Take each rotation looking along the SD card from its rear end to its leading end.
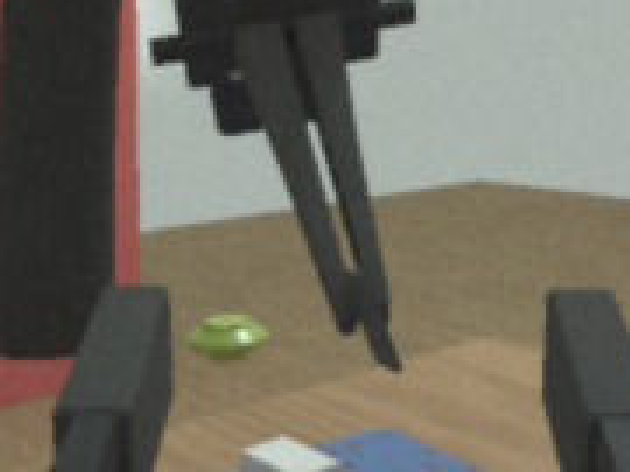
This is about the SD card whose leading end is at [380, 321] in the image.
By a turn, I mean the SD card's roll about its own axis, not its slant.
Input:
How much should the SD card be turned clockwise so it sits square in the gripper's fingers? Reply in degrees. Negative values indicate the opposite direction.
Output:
-11

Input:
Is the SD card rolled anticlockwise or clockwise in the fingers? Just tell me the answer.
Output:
clockwise
